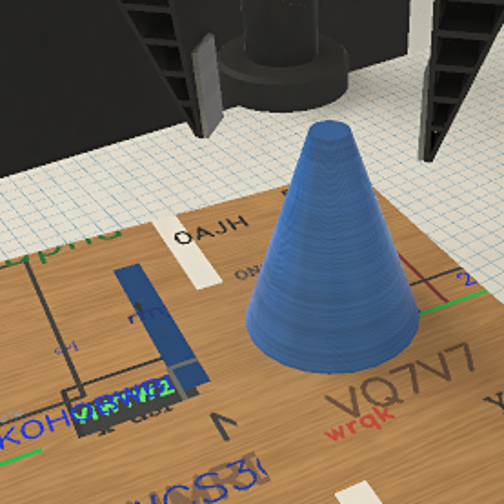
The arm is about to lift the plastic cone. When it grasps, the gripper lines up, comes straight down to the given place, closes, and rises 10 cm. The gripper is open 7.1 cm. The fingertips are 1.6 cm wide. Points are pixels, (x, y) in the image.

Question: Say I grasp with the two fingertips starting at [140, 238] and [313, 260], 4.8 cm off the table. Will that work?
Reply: No
